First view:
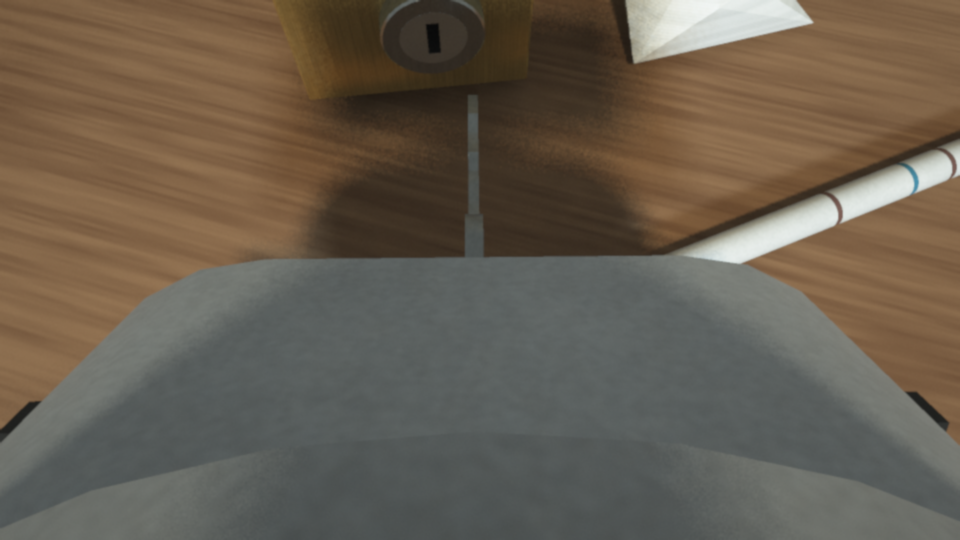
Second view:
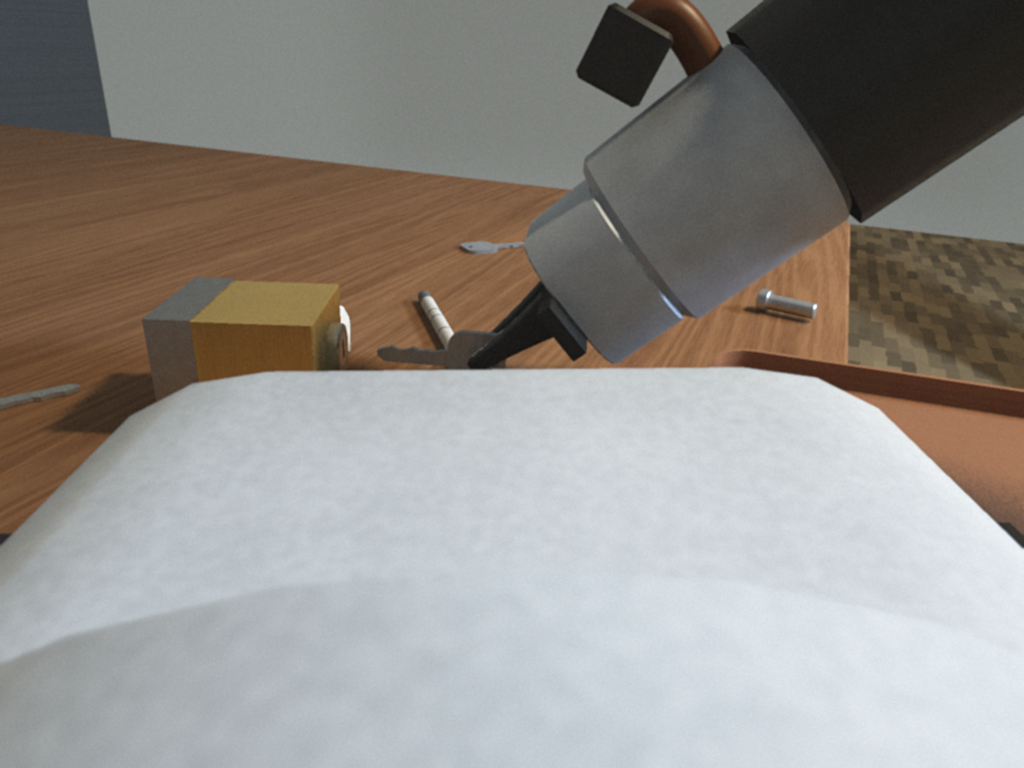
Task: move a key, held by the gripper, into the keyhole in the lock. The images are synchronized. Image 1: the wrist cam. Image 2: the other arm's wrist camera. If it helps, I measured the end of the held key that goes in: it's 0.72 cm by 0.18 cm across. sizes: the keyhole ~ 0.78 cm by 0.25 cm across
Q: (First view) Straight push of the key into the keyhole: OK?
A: No. Tilt the key's rear end 6° to the right, pivoting on its tip. Shift the key 6.0 mm to the left and 3.7 mm nearer to the camera. Then push it straight in.
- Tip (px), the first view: [472, 98]
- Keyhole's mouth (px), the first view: [433, 38]
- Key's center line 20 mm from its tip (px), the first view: [473, 189]
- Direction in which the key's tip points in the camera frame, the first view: [-0.01, -0.91, 0.41]
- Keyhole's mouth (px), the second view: [343, 348]
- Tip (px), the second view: [377, 351]
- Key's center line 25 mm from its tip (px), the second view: [438, 356]
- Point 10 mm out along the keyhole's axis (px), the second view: [368, 349]
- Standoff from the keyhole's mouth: 12.5 mm
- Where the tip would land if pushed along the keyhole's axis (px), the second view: [346, 350]
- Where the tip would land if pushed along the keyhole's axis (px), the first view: [465, 48]

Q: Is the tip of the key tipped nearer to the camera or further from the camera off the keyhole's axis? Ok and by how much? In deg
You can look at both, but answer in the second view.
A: 5° further

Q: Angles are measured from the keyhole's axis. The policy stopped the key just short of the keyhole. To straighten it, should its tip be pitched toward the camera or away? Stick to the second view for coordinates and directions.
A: Its tip should be pitched toward the camera.
